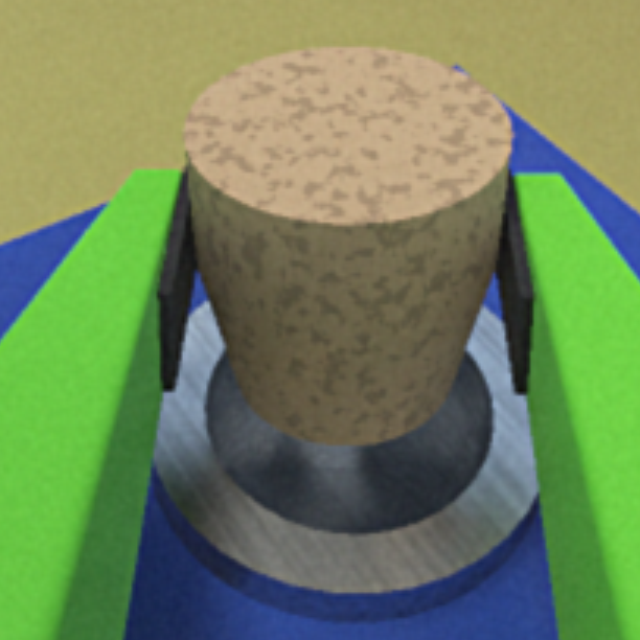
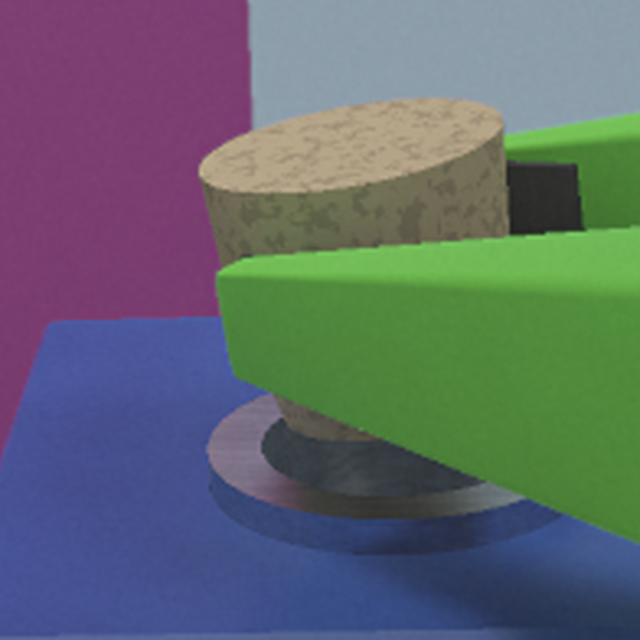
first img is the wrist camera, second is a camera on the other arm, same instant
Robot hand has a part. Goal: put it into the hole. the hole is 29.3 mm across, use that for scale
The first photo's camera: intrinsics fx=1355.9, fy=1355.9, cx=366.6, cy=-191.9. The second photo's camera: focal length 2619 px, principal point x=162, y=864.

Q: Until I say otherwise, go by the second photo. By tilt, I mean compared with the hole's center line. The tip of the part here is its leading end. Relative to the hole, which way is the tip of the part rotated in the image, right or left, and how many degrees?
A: Right, 7 degrees
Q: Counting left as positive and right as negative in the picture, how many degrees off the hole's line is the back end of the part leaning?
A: 7°
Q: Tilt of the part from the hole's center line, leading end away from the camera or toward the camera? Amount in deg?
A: 2° toward
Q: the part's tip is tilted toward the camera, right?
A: yes
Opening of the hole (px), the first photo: x=350, y=403
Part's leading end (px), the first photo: x=345, y=363
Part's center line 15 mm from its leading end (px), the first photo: x=346, y=235
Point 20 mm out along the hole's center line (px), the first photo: x=363, y=251
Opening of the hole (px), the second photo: x=398, y=440
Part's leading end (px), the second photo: x=387, y=400
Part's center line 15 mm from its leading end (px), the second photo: x=367, y=262
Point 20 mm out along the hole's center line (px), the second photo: x=396, y=257
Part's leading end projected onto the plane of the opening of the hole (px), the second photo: x=387, y=441
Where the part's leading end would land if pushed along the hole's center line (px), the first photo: x=342, y=396
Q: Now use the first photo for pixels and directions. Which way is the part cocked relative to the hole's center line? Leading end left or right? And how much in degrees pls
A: 3° right
